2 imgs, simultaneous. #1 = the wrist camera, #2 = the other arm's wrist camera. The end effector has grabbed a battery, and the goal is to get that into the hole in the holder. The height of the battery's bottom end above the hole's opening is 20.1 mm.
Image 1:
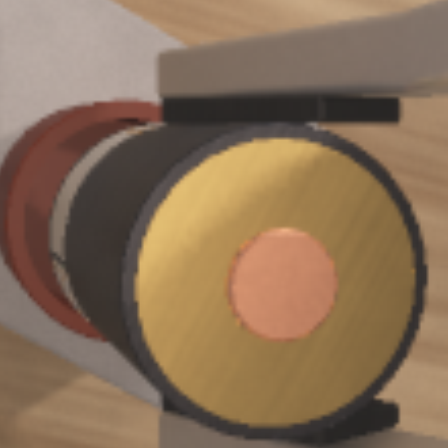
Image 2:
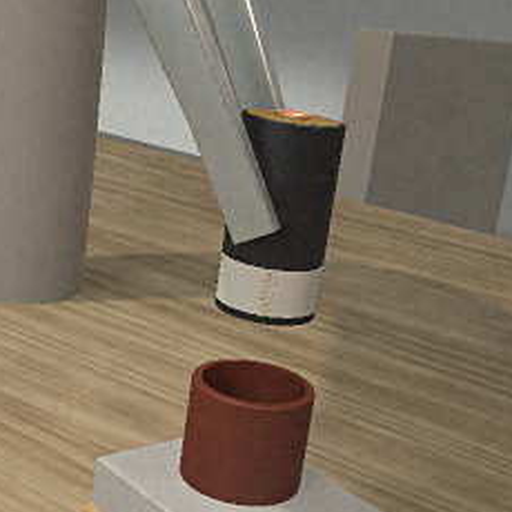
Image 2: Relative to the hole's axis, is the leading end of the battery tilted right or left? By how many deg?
0.0°
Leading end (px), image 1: (157, 234)
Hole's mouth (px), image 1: (127, 222)
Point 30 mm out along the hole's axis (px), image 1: (174, 241)
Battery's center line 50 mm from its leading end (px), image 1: (280, 284)
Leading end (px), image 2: (264, 309)
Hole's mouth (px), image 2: (253, 381)
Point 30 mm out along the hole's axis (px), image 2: (270, 272)
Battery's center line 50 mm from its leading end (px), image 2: (293, 116)
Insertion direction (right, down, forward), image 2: [-0.13, 0.96, 0.25]
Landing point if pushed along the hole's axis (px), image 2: (253, 381)
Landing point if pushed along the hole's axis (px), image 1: (127, 222)
